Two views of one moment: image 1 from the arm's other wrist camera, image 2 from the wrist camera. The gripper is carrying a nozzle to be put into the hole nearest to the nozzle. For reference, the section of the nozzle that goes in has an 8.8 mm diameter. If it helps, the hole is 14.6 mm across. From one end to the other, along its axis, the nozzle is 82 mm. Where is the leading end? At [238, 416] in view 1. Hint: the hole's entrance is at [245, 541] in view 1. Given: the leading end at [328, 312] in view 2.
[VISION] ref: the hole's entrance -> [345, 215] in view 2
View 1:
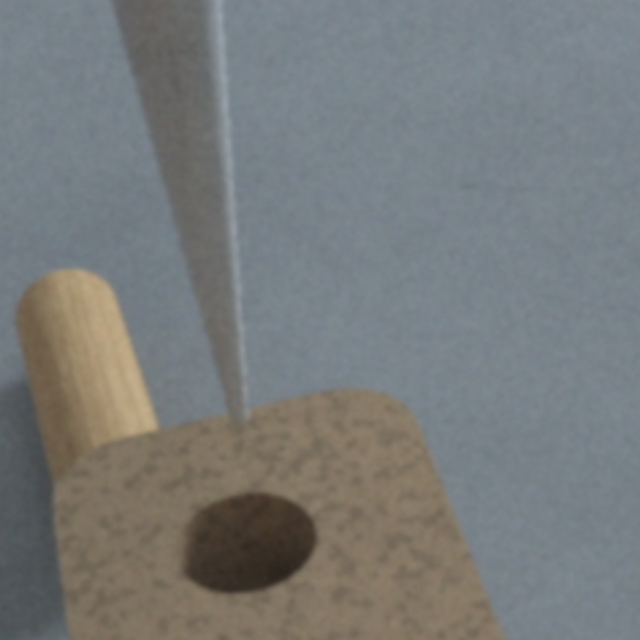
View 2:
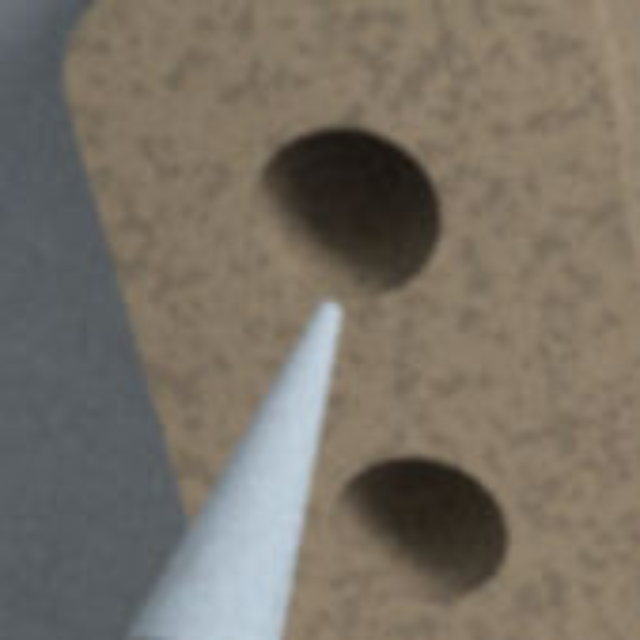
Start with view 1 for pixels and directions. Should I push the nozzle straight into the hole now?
Yes. It's lined up and straight, so guide it straight in.
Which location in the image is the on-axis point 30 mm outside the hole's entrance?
[199, 294]
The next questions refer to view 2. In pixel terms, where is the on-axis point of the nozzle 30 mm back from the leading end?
[236, 560]
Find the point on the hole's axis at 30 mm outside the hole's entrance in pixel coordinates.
[267, 416]
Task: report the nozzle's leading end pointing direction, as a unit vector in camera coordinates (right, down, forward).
[0.27, -0.49, 0.83]
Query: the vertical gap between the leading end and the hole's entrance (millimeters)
16 mm
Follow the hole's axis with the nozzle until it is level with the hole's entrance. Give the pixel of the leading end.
[365, 213]
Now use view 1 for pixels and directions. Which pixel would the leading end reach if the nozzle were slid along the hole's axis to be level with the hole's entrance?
[259, 539]
